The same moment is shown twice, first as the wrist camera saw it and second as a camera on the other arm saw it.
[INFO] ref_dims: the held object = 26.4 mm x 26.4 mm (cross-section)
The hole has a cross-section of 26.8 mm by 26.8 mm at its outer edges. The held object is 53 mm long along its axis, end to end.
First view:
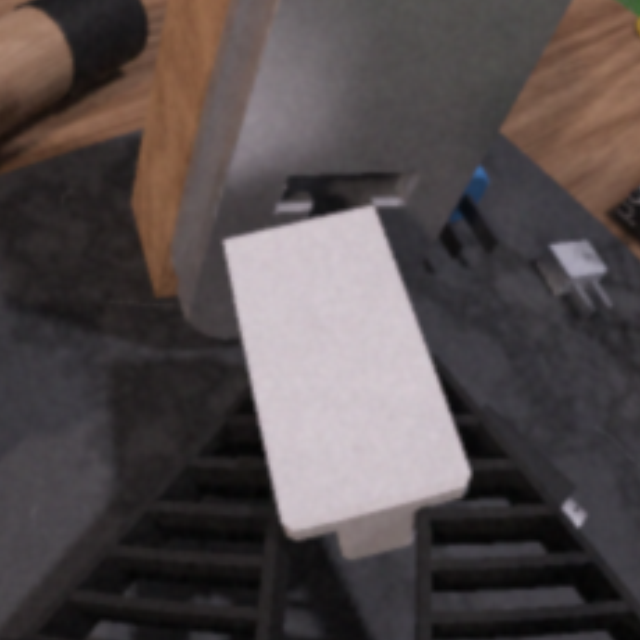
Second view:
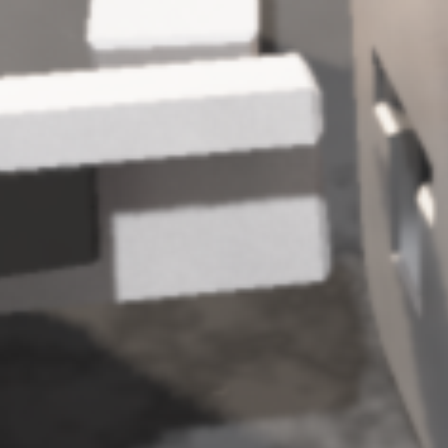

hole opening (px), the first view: (335, 225)
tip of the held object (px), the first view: (305, 263)
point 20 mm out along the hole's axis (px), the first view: (373, 306)
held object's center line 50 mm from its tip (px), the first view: (376, 517)
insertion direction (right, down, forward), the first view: [-0.34, -0.75, 0.57]
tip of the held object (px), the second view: (320, 169)
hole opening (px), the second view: (403, 197)
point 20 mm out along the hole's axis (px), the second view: (247, 224)
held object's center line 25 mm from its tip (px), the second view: (124, 187)
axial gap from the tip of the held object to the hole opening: 8.5 mm
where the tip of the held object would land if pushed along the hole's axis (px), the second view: (384, 159)
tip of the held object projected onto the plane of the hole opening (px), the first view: (290, 229)
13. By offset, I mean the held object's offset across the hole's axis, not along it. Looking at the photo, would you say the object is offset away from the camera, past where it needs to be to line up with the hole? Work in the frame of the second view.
Yes
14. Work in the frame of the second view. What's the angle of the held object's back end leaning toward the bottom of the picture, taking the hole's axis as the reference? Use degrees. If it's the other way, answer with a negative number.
-4
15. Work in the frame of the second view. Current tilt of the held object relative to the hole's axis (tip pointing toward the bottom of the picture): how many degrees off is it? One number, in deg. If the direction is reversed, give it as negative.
4
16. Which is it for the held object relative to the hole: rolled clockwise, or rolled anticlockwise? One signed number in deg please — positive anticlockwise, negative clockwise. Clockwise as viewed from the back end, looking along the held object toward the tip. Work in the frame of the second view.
22
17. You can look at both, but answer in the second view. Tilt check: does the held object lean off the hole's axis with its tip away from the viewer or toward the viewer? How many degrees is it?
toward, 6 degrees
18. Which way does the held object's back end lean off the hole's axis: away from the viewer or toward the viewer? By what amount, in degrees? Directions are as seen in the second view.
away, 6 degrees
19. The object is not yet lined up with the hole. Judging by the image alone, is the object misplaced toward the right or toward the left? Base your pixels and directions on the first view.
Toward the left
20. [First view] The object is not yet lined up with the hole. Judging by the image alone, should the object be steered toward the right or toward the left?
Toward the right
